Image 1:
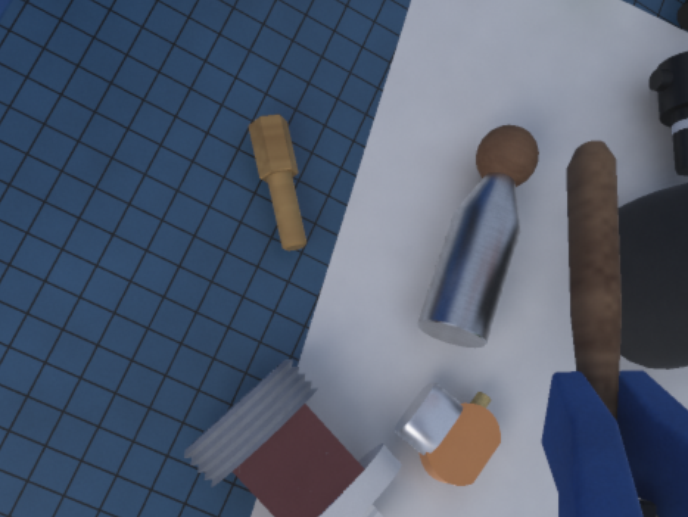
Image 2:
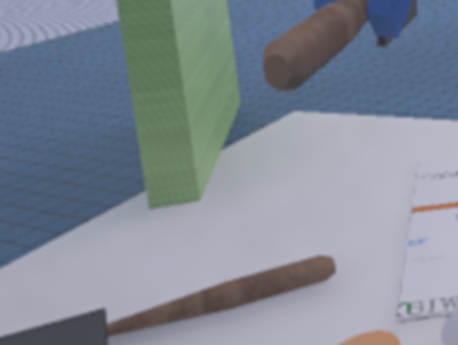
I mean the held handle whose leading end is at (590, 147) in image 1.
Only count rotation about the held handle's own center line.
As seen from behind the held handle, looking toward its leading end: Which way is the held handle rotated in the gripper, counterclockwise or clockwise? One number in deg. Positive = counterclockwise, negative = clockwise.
-10
